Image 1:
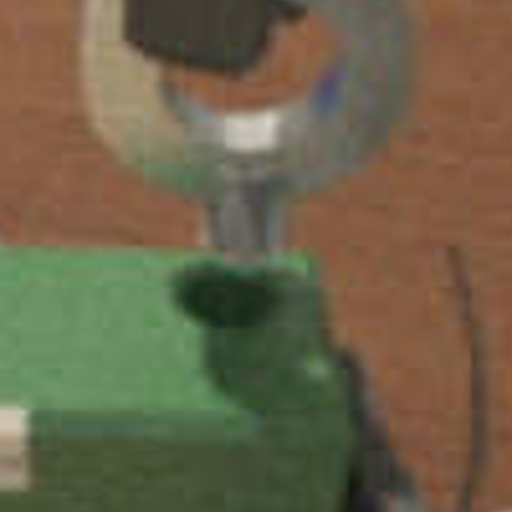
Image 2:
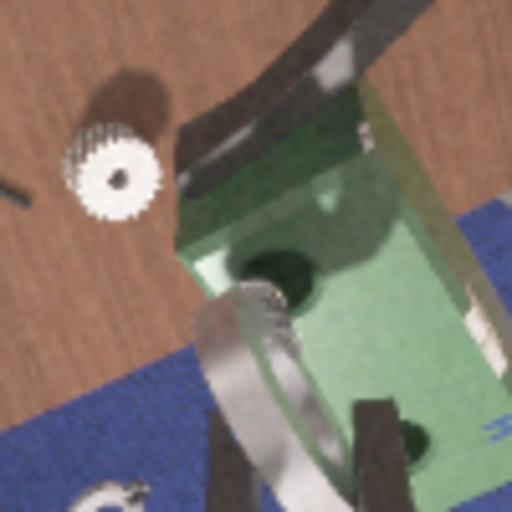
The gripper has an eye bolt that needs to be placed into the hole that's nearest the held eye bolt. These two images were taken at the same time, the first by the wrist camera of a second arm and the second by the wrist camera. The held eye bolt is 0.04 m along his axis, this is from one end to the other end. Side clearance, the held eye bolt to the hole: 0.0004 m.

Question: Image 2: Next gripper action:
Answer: Tilt the eye bolt's rear end 8° left, pivoting on its tip. Shift the eye bolt 4.4 mm right. Then push it straight in.
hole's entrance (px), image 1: [226, 292]
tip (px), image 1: [244, 238]
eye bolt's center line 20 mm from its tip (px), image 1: [248, 87]
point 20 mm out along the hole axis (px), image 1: [237, 131]
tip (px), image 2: [249, 307]
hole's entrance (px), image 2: [278, 285]
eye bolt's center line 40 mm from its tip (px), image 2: [312, 502]
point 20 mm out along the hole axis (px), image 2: [288, 374]
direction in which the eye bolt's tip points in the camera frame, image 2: [-0.14, -0.50, 0.85]
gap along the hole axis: 4.6 mm
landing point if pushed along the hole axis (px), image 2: [248, 288]
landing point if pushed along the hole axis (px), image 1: [242, 272]
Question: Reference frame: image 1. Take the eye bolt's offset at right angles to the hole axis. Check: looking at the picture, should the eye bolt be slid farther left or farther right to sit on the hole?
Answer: Farther left
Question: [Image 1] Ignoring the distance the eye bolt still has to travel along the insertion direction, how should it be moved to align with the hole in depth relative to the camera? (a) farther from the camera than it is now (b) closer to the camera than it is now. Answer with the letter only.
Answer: b
